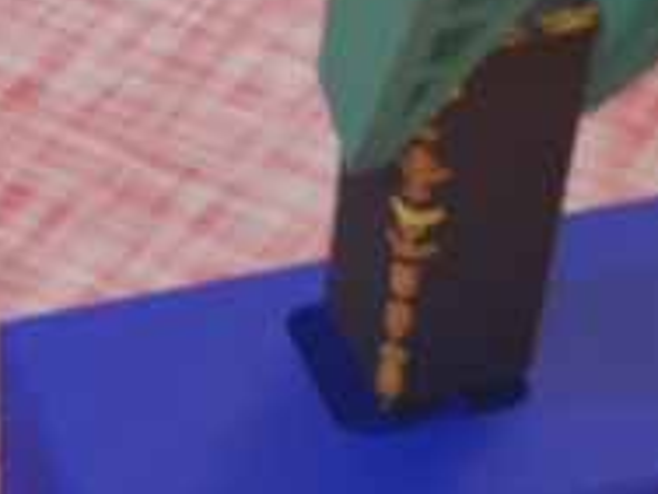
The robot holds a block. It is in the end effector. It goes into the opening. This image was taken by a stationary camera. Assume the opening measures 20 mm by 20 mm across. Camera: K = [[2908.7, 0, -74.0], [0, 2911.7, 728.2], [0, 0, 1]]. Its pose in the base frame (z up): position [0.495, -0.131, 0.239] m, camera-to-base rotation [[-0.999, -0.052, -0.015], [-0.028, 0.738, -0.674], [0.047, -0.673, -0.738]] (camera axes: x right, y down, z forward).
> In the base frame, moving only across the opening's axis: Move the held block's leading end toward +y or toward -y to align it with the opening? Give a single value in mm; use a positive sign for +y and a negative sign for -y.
1
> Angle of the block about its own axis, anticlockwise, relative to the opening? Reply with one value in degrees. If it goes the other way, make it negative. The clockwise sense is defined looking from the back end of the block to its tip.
3
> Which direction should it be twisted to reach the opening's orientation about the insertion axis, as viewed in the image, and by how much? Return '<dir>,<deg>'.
clockwise,3
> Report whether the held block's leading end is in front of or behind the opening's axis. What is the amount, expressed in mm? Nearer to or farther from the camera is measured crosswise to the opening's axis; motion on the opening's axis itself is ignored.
1 mm behind
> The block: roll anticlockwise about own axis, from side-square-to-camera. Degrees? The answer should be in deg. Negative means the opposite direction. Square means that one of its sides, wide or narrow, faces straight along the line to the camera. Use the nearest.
29
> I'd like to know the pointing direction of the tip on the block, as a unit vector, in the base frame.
[-0.08, -0.13, -0.99]
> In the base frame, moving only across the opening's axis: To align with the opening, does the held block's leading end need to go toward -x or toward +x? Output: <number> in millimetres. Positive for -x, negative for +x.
-2
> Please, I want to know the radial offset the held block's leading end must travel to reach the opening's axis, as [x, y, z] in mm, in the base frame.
[1.8, 0.5, -0.2]
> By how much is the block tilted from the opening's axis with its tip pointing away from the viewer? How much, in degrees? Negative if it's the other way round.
6
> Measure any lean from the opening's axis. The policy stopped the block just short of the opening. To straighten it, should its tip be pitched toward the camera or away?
Its tip should be pitched toward the camera.
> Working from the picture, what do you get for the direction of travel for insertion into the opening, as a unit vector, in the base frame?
[-0.08, -0.02, -1.00]
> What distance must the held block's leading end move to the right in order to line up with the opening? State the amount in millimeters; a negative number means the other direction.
-2
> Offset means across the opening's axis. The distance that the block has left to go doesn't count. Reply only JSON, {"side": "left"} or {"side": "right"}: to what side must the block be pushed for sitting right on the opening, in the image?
{"side": "left"}
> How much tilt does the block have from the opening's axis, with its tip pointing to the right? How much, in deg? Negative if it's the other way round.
-1
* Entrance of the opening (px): [406, 356]
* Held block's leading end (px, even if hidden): [426, 334]
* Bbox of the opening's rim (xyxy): [276, 274, 540, 442]
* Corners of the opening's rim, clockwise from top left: [276, 310], [465, 274], [540, 403], [344, 442]
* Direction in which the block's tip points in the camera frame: [0.04, 0.57, 0.82]
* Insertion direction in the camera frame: [0.03, 0.66, 0.75]
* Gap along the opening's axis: 2 mm
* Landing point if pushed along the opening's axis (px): [424, 352]
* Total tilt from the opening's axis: 6°
